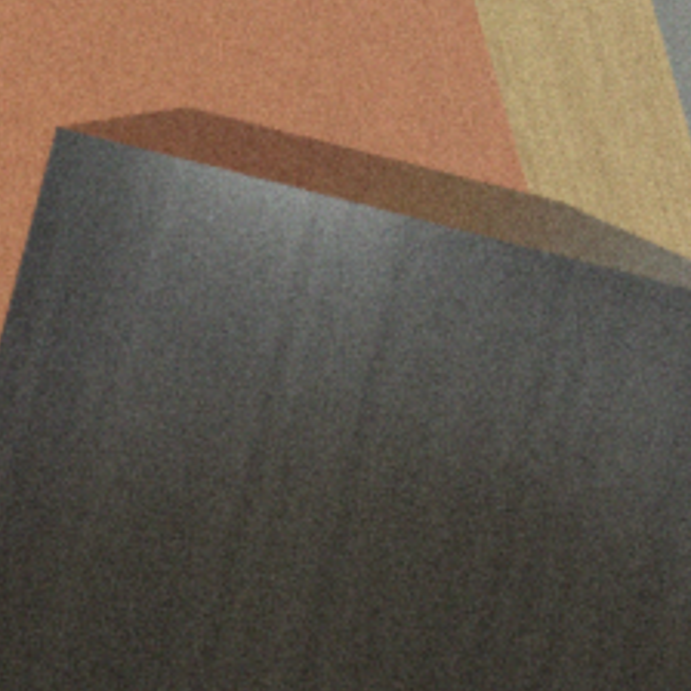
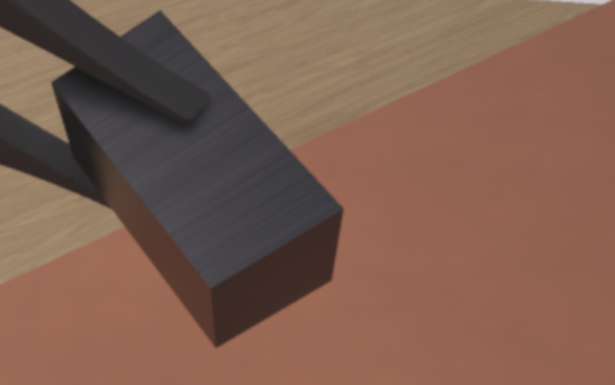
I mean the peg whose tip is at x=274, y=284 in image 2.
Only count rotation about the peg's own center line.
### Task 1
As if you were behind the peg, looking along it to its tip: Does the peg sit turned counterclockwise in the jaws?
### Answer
No

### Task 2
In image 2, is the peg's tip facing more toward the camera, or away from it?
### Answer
Toward

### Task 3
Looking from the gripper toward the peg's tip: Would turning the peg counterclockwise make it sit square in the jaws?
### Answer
Yes
